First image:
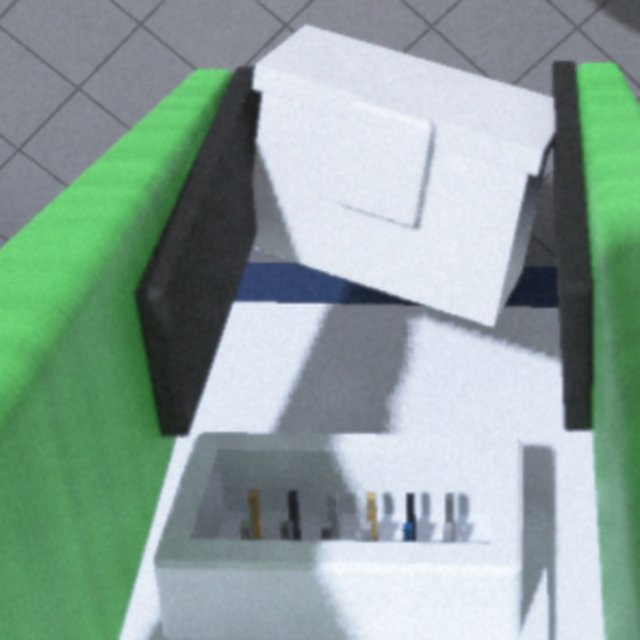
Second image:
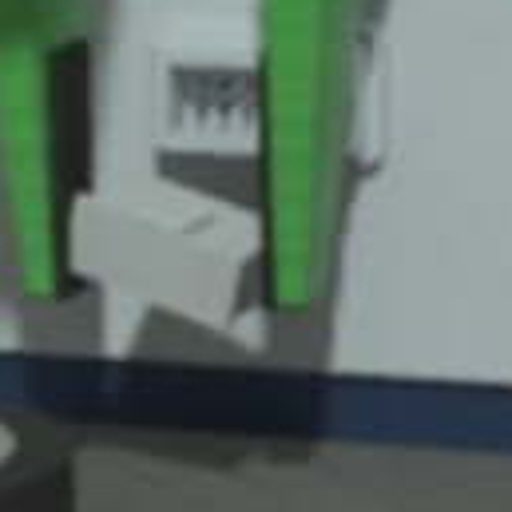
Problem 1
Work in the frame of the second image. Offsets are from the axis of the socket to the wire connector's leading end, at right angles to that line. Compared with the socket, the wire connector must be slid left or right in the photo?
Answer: Right

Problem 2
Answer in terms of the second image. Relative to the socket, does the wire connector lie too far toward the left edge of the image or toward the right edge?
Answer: It lies too far toward the left edge.

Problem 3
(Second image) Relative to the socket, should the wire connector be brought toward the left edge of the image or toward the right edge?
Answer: It should be brought toward the right edge.

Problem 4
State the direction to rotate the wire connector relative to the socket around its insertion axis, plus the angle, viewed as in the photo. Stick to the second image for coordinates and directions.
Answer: counterclockwise, 15°

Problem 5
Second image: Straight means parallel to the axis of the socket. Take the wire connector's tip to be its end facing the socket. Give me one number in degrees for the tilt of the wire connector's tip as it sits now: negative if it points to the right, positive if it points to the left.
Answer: -10°

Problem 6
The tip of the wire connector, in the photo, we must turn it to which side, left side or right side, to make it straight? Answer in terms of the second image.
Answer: left

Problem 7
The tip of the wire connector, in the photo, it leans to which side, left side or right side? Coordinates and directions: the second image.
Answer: right

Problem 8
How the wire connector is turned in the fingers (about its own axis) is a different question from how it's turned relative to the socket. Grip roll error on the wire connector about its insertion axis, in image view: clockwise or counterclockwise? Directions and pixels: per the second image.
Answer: clockwise

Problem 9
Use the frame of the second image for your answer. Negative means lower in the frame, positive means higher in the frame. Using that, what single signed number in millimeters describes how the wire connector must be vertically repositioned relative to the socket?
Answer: +14.3 mm

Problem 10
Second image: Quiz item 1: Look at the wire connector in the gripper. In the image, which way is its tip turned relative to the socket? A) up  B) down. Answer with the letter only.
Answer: A
